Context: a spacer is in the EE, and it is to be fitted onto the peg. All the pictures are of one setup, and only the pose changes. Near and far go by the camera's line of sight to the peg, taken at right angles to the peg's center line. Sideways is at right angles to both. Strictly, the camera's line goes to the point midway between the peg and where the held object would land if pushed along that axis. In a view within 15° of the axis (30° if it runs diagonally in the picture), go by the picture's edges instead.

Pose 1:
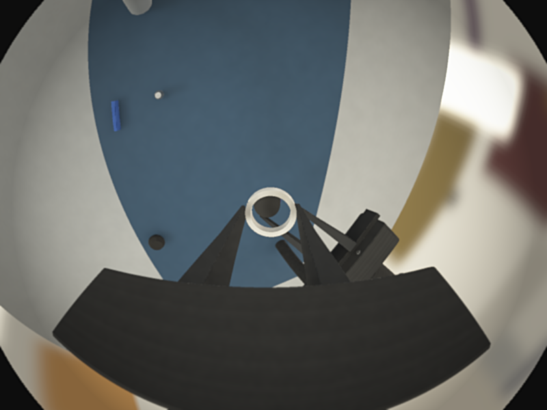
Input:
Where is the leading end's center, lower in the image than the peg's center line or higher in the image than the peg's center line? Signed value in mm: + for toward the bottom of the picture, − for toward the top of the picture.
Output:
3.5
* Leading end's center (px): (271,210)
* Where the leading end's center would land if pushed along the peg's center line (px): (272,208)

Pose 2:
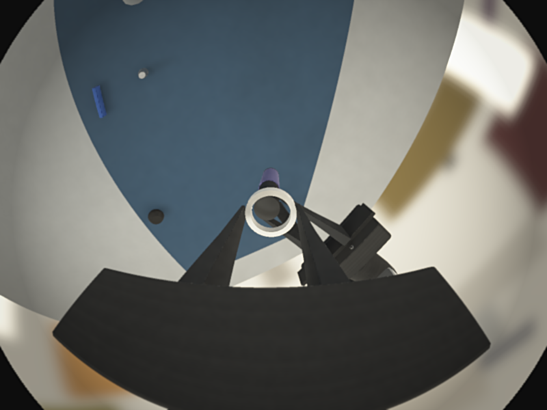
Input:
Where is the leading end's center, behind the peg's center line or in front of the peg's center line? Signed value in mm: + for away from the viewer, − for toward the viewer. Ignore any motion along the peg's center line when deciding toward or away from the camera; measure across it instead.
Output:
-5.9
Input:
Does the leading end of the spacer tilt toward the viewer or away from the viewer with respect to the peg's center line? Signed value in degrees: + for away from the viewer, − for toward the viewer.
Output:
-2.5
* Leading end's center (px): (271,210)
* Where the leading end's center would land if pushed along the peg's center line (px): (271,202)

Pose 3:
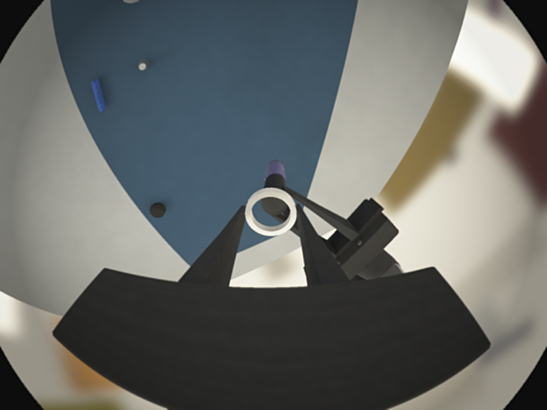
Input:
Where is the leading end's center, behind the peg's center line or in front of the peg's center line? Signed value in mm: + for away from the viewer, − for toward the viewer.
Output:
0.4
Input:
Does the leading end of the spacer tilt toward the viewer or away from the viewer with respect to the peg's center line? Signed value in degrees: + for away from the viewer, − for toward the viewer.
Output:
-4.8
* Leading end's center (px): (271,210)
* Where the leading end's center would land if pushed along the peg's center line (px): (271,203)

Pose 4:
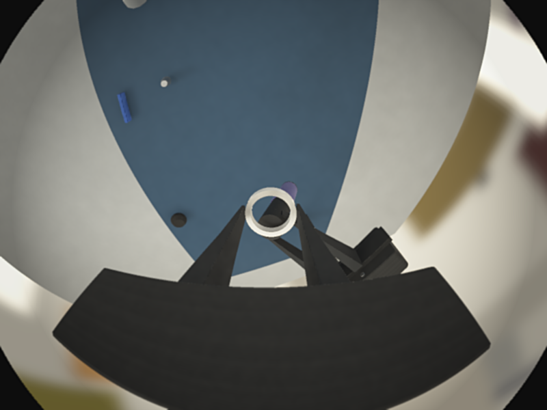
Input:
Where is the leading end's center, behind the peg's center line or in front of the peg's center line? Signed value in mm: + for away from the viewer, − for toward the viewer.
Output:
-16.0
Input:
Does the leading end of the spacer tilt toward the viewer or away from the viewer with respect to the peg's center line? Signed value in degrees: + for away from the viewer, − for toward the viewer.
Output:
-0.4
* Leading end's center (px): (271,210)
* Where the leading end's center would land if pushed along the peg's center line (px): (272,208)

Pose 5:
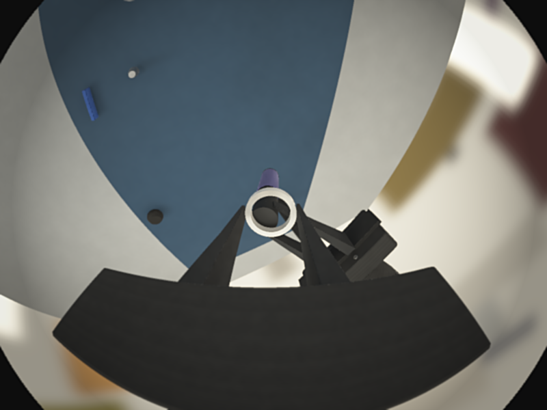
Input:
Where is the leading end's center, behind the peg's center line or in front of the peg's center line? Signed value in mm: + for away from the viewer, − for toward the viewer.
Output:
-10.2
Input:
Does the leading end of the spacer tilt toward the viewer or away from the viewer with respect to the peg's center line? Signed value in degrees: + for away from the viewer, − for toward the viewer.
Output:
0.0
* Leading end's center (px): (271,210)
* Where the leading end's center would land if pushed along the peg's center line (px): (271,210)

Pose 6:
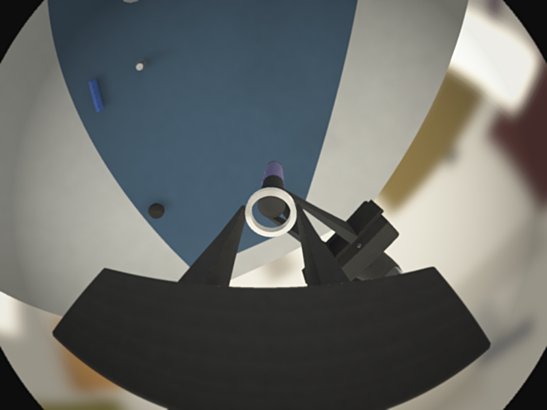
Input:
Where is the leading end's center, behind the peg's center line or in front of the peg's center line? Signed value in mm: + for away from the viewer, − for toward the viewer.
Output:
0.0
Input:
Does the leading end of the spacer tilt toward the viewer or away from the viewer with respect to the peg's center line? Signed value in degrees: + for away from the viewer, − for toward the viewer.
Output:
0.0
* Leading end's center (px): (271,210)
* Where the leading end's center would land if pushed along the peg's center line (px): (271,205)

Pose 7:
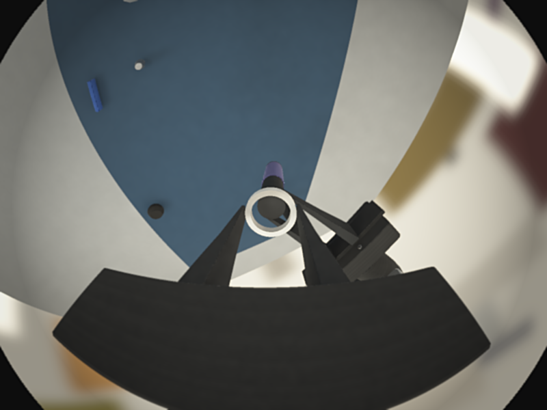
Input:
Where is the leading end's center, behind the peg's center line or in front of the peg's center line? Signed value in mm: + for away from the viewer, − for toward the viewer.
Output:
0.2
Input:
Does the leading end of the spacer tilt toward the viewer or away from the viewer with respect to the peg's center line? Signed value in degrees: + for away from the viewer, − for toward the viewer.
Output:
0.0
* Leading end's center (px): (271,210)
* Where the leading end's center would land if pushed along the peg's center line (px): (271,207)
